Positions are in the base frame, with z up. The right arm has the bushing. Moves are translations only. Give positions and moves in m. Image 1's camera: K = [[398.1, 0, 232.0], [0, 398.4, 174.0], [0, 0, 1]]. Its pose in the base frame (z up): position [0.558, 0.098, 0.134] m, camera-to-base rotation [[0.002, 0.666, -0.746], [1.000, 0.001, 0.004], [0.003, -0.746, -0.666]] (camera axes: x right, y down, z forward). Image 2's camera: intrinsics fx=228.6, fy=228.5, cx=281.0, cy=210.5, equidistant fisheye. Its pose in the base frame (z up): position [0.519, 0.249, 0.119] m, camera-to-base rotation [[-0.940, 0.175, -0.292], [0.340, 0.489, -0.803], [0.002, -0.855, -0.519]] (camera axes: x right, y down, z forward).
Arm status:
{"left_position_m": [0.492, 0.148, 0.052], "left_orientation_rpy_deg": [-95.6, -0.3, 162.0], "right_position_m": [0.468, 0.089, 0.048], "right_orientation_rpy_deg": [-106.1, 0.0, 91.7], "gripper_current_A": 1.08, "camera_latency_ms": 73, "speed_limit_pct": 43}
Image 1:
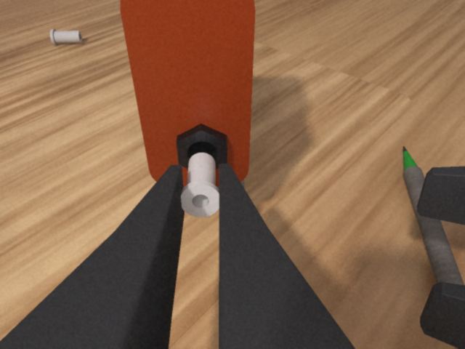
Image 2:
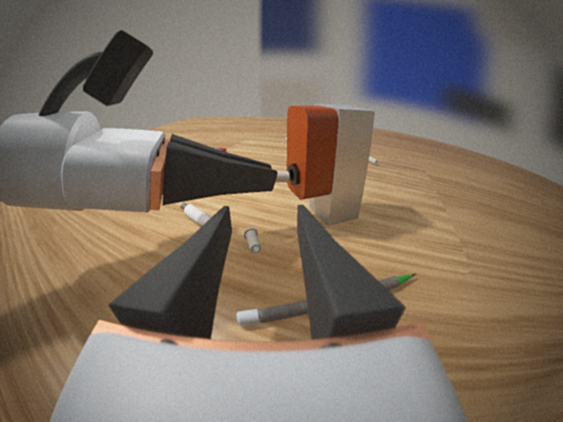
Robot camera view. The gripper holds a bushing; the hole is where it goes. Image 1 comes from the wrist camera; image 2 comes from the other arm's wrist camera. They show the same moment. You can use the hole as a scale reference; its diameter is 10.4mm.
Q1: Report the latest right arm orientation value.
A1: [-106.1, 0.0, 91.7]
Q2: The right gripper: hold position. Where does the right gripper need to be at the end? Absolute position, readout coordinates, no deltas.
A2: [0.468, 0.089, 0.048]
